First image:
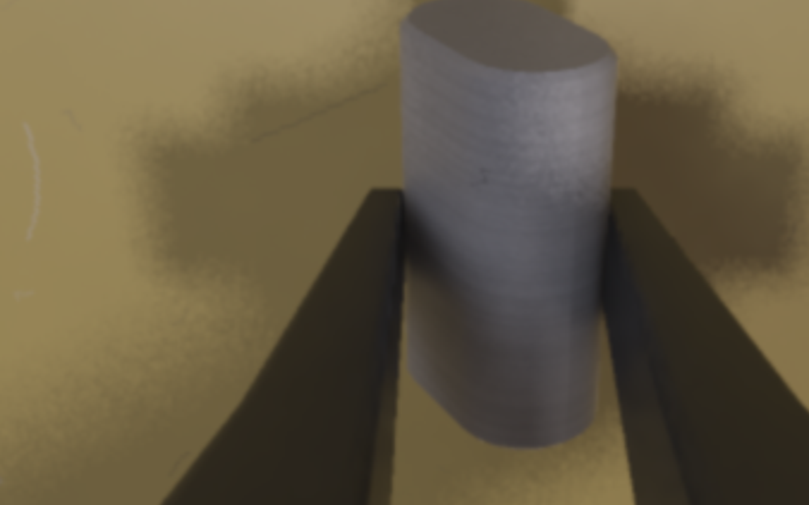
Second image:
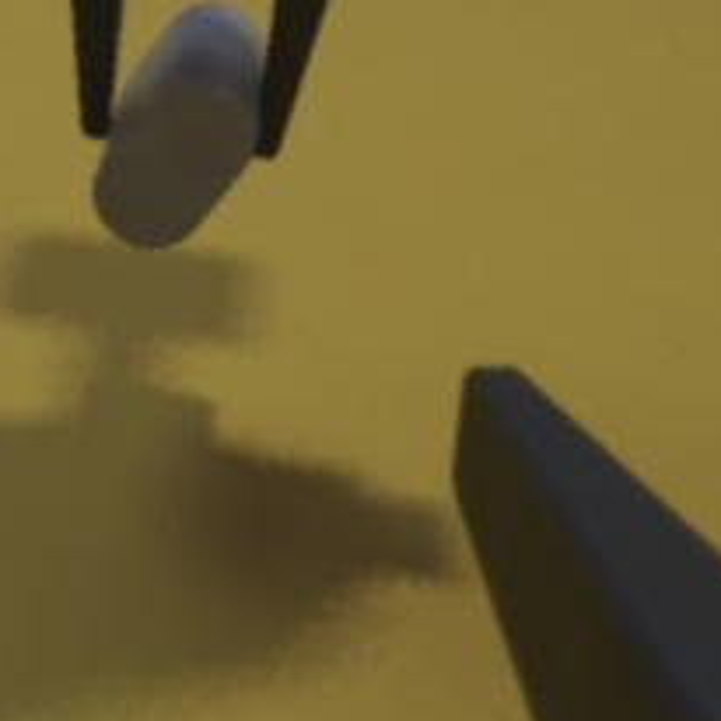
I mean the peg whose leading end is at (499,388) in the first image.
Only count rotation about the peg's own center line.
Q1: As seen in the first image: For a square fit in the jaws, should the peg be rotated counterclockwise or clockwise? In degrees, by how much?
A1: 31° clockwise
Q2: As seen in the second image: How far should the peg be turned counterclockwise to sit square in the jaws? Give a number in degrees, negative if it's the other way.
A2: 31
